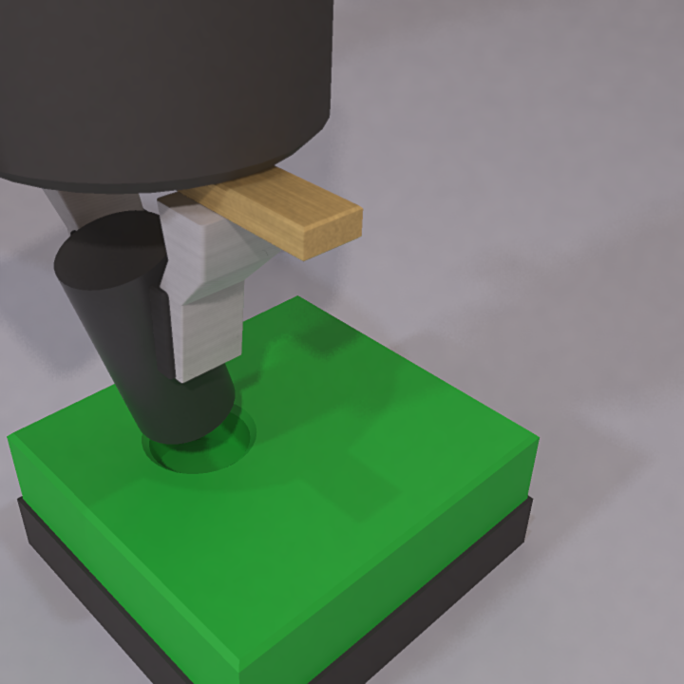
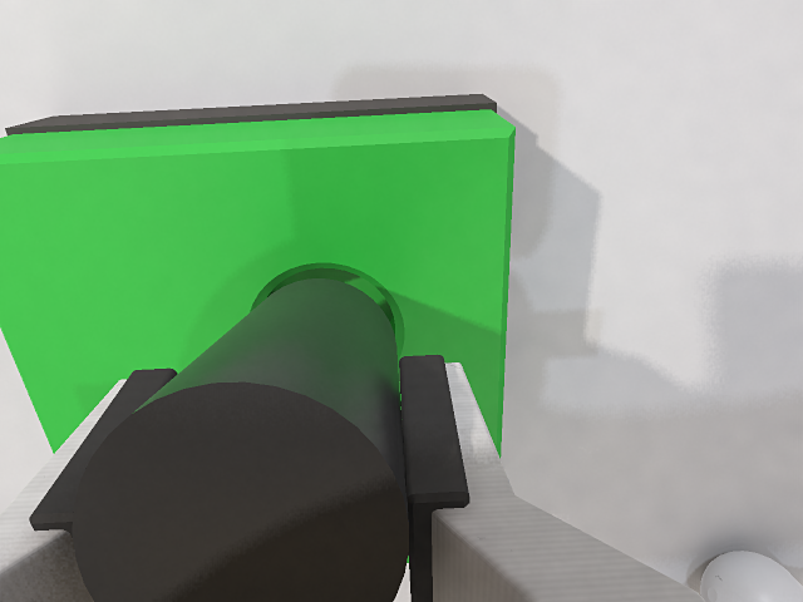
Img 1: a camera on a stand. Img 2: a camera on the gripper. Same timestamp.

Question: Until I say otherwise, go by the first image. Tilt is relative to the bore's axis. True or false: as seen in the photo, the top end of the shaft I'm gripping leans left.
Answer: True
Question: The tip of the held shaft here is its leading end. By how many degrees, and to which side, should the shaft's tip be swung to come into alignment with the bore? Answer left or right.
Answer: 13 degrees, left
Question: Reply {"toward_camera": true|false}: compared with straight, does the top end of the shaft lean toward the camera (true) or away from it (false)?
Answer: {"toward_camera": true}
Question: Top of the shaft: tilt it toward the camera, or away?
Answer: Away
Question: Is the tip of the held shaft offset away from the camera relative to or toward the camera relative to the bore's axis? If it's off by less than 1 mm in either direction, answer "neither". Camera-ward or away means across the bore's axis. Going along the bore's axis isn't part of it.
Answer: toward
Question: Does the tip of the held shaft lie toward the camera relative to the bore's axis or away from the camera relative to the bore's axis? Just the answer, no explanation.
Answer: toward
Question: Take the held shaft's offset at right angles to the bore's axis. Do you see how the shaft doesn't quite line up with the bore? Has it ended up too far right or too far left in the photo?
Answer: It's ended up too far left.
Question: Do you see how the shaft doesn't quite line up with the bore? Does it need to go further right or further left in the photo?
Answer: It needs to go further right.
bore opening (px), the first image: (199, 434)
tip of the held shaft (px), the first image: (185, 403)
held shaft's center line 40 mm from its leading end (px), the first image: (128, 281)
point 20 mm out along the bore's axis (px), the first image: (193, 371)
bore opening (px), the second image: (326, 335)
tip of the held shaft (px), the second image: (320, 354)
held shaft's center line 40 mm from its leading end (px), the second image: (268, 478)
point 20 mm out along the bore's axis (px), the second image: (315, 400)
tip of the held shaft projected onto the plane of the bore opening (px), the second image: (326, 320)
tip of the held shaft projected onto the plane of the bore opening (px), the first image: (189, 438)
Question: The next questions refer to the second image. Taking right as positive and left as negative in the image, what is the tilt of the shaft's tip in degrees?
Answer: 4°
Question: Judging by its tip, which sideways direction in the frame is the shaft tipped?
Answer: Right
